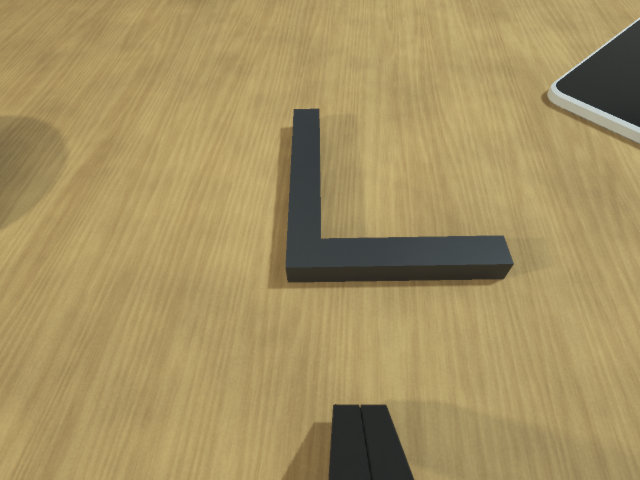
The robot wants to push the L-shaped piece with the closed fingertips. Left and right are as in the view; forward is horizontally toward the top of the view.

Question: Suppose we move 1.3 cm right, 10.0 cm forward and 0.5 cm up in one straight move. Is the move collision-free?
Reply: No.

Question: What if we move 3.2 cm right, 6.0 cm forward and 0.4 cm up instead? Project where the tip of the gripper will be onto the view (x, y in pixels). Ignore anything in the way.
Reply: (432, 259)

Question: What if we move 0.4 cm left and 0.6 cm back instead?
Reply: (348, 443)
